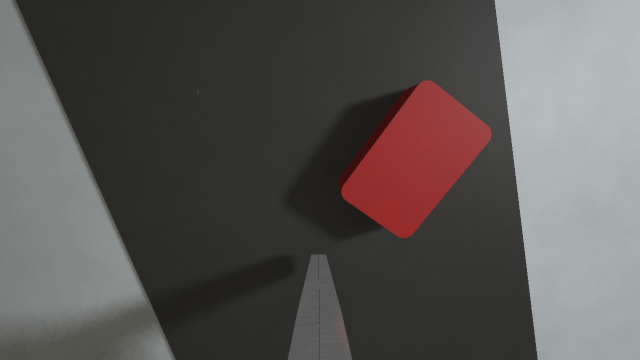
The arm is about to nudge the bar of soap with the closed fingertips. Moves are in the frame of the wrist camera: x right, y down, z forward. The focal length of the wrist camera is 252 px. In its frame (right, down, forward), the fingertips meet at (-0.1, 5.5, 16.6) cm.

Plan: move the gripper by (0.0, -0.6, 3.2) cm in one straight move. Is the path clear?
No.

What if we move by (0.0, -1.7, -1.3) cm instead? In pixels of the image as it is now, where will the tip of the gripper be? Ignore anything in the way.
(318, 242)

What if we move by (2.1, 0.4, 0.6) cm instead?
(349, 265)
